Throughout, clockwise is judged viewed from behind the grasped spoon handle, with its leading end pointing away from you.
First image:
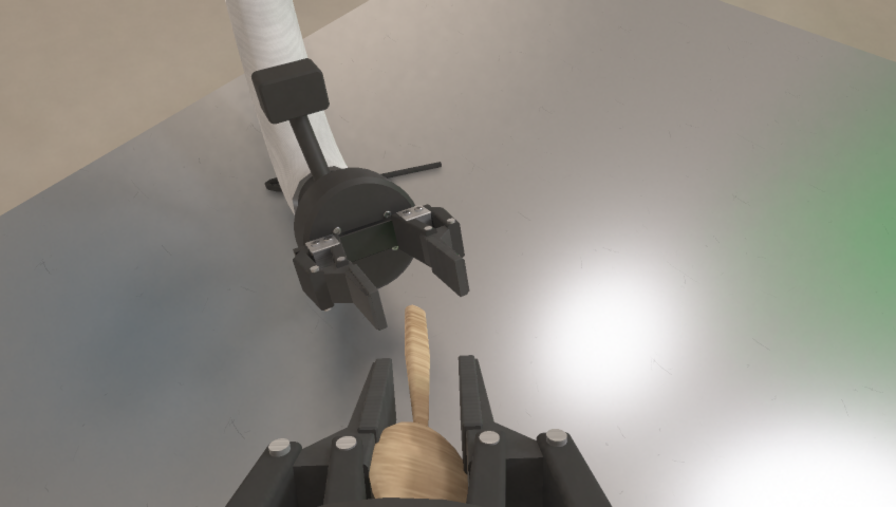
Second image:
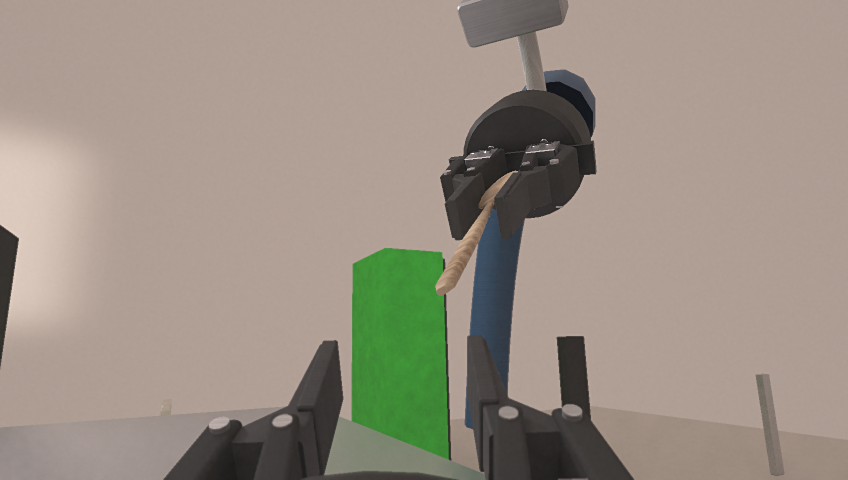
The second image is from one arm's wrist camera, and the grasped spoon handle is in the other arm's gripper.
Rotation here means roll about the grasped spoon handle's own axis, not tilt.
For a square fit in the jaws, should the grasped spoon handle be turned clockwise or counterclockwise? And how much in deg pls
Counterclockwise, 27°
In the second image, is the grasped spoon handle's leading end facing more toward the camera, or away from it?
Toward
